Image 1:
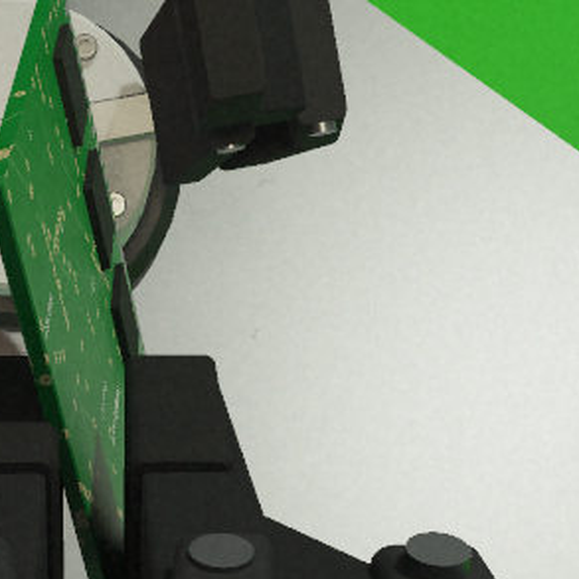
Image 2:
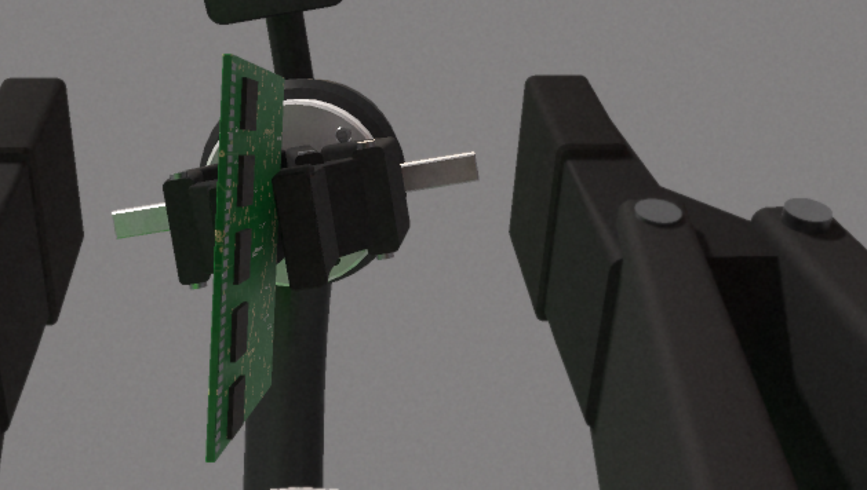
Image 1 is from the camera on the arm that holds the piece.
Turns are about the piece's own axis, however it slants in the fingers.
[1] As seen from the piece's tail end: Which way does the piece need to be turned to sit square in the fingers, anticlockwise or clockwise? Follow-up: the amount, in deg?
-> clockwise, 12°
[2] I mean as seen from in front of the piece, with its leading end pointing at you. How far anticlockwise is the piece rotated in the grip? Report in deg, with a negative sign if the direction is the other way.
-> -12
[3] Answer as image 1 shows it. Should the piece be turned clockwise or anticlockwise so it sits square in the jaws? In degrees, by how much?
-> clockwise, 12°
